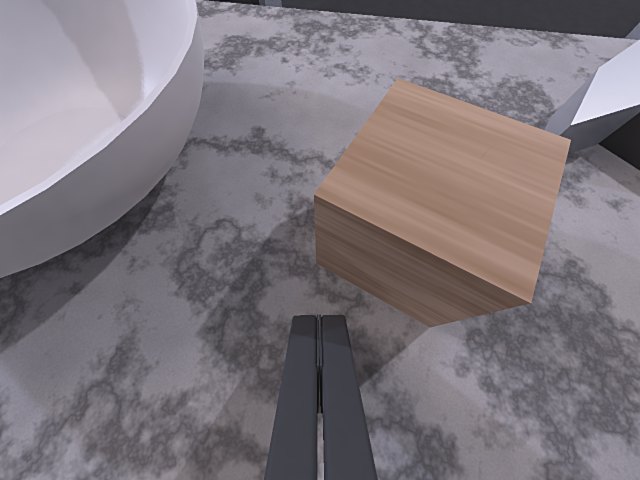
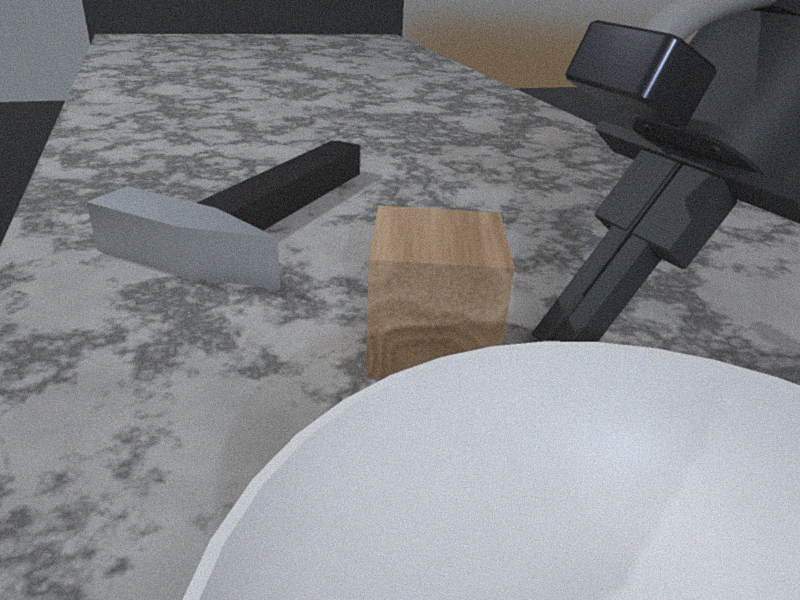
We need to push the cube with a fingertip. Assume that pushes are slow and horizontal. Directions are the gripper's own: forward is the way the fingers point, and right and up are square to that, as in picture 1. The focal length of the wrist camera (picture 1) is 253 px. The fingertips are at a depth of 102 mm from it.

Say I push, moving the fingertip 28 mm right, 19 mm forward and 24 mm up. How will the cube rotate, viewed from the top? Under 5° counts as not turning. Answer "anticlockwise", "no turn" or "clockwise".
no turn
